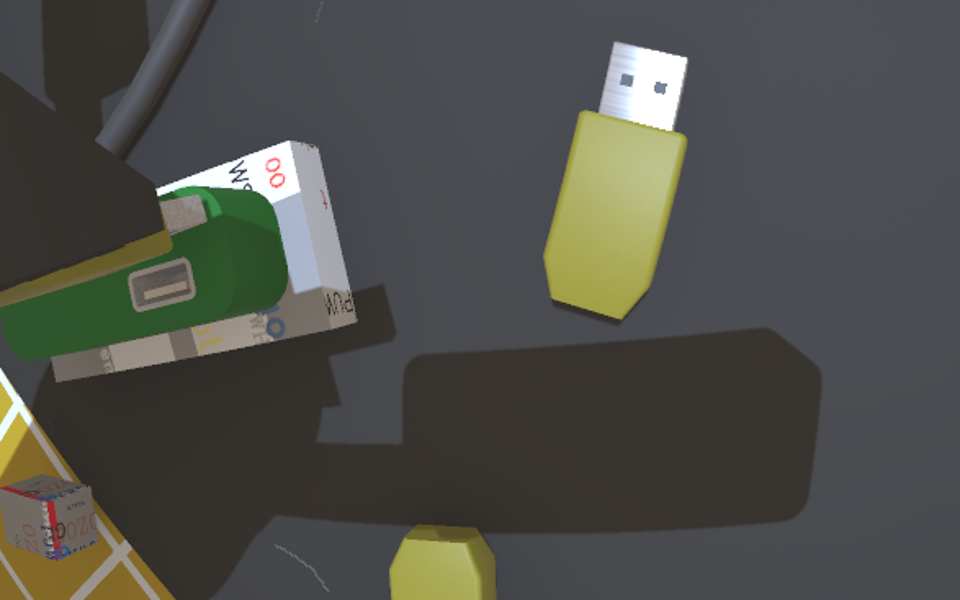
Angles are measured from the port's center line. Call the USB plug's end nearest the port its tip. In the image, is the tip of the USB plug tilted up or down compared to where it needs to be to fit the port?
up
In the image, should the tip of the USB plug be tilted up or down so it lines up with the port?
down
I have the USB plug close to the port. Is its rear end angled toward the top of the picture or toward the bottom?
Bottom
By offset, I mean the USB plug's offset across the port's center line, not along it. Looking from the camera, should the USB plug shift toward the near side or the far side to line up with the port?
Far side
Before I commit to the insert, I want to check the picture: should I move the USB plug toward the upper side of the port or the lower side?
Move it toward the lower side in the picture.
